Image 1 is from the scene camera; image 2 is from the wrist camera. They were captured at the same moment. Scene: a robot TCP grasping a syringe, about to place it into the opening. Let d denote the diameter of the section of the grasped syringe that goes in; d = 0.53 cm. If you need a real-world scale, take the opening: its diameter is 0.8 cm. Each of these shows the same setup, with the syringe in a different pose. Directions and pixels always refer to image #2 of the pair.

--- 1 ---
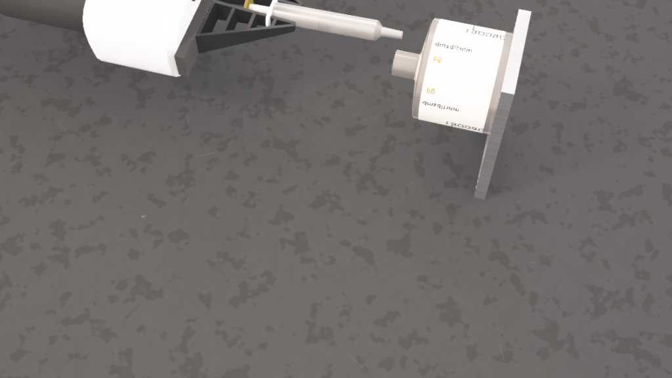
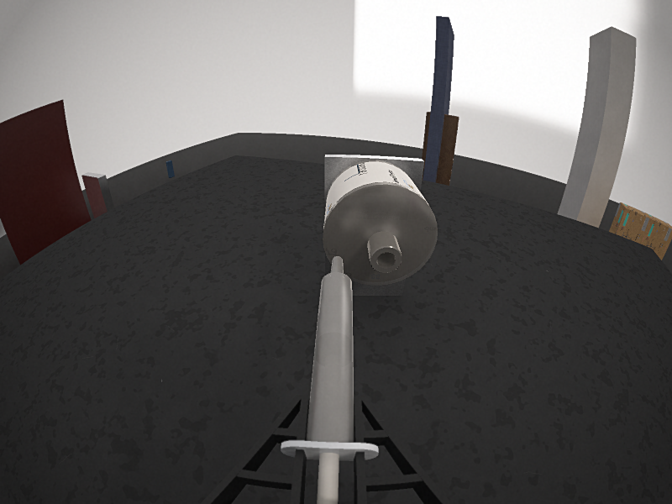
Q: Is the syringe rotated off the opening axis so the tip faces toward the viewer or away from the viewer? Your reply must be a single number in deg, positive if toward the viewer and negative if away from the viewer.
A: 2
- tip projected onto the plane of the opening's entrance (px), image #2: [337, 260]

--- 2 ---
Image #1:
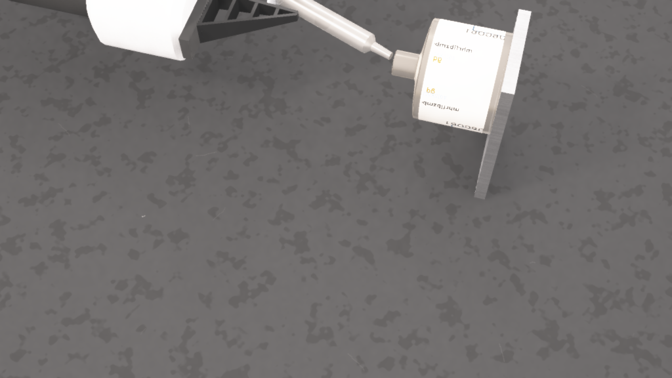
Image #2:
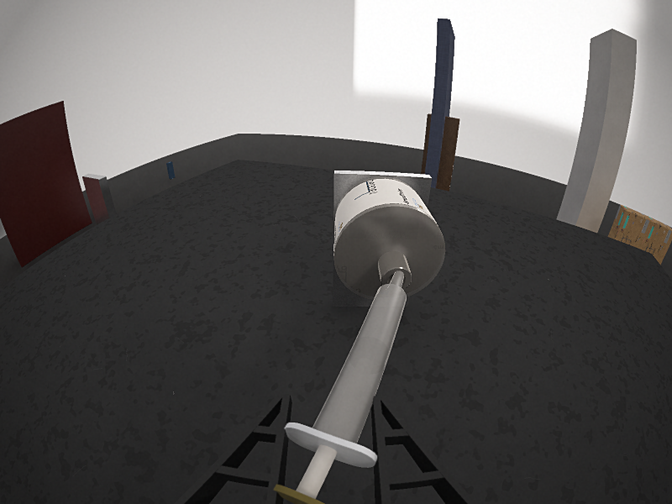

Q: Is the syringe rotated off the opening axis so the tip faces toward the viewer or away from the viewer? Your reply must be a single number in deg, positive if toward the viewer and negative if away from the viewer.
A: -9
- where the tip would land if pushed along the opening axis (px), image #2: [398, 272]

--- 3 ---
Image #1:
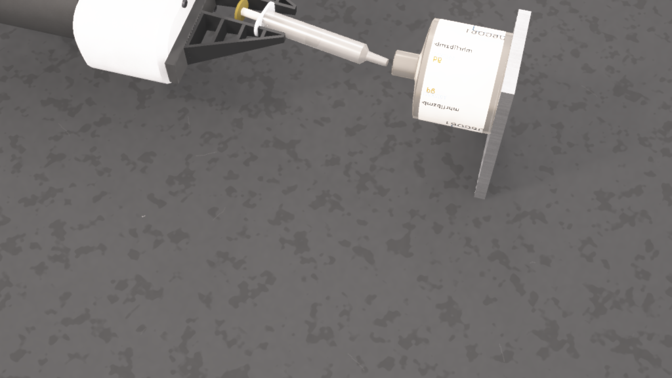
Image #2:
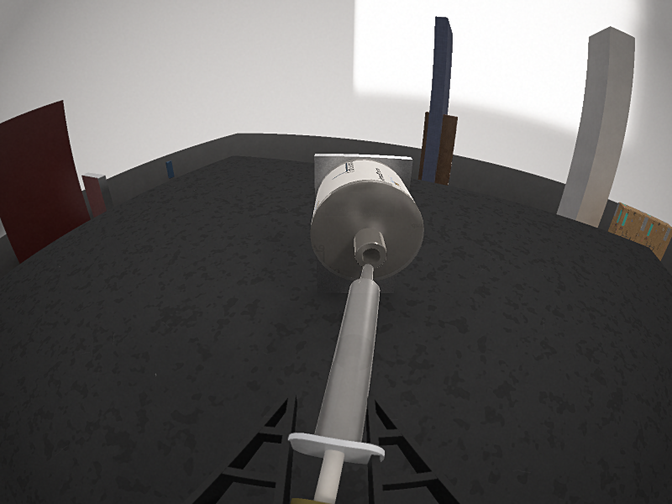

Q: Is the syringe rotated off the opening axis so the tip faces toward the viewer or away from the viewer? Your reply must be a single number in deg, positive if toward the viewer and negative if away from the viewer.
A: -2
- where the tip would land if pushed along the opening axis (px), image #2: [367, 262]

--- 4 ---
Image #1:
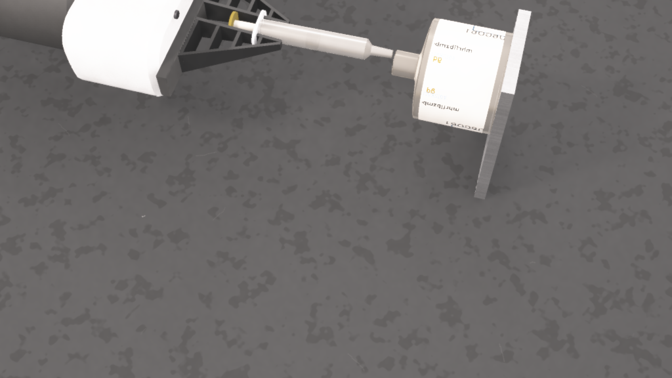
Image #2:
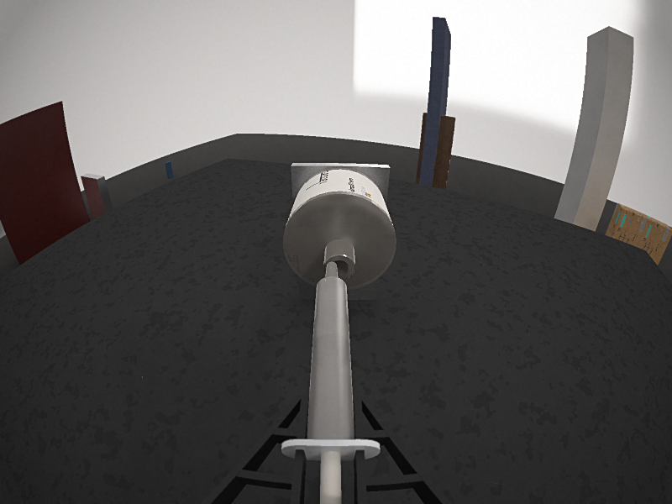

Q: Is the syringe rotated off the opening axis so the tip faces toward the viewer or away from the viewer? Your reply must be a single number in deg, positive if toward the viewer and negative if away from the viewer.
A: 0
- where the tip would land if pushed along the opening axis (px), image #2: [331, 263]

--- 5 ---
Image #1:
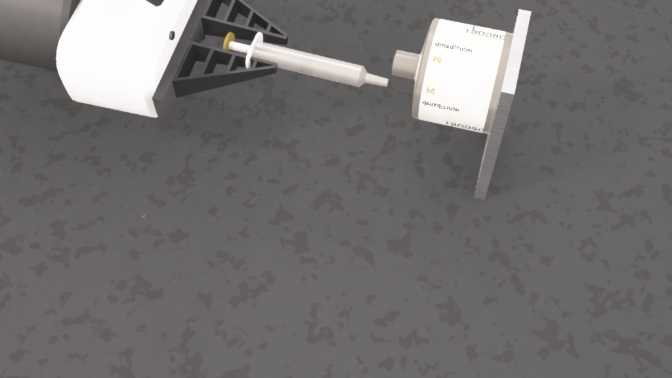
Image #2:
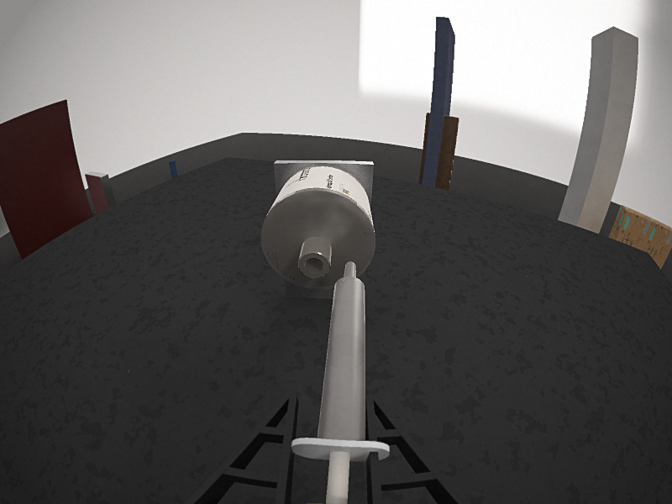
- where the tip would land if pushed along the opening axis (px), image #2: [350, 265]

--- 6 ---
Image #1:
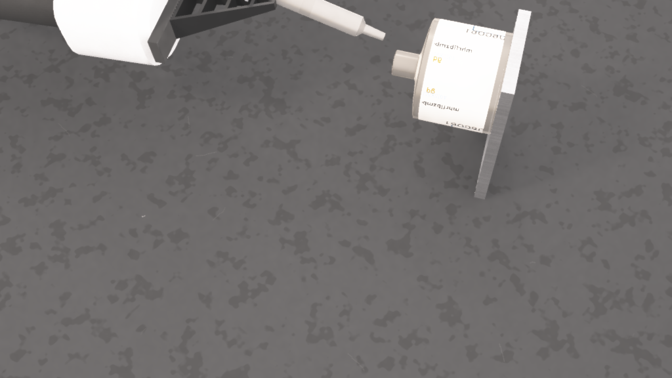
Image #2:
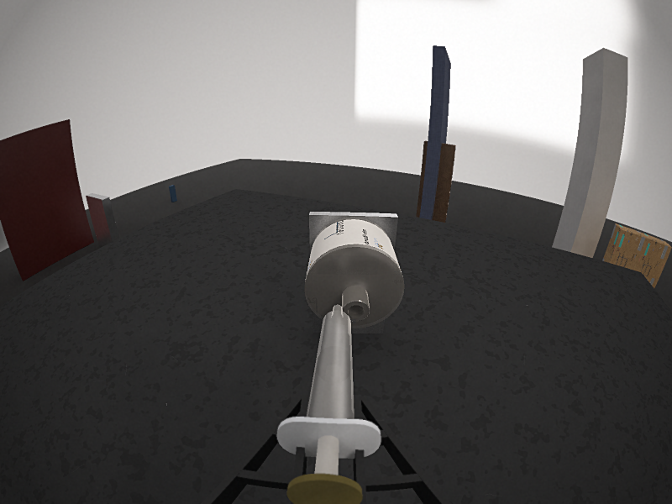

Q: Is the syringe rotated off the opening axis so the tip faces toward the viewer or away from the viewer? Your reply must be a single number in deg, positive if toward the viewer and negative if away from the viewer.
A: -16
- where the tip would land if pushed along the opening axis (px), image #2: [337, 298]
